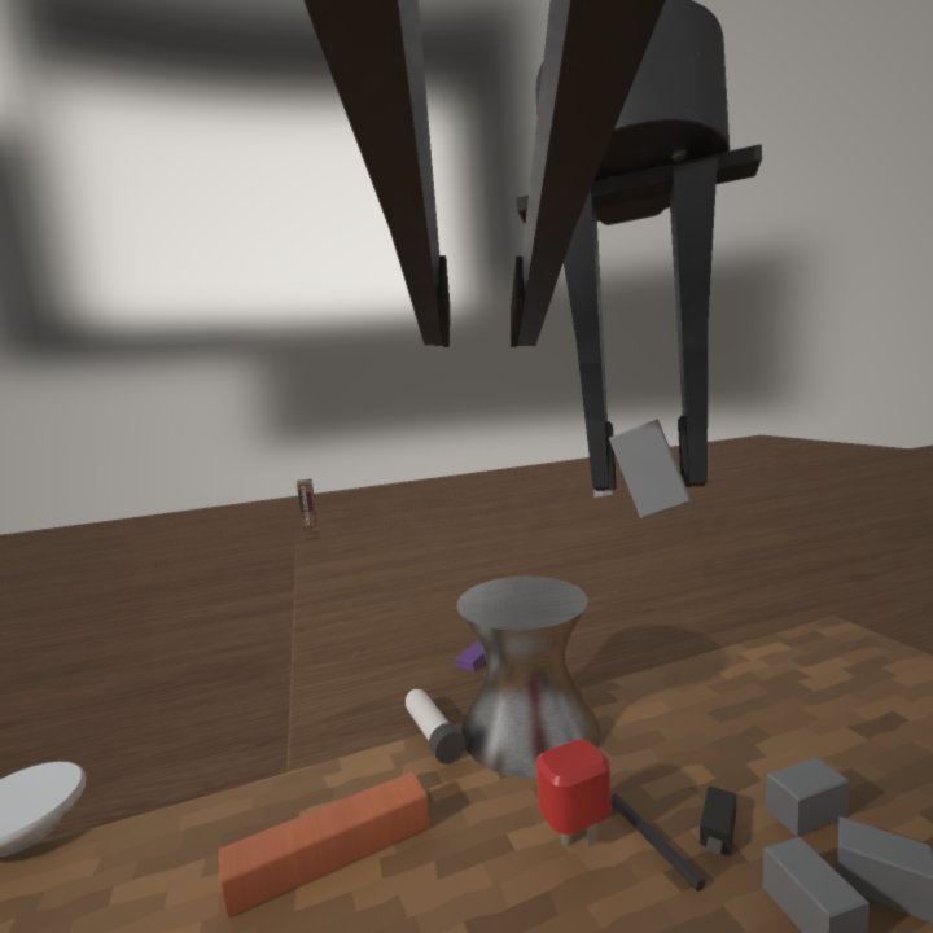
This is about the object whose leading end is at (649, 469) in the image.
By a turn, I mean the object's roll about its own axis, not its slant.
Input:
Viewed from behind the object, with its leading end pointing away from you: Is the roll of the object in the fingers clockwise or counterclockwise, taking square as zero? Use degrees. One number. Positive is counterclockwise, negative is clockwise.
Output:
-18
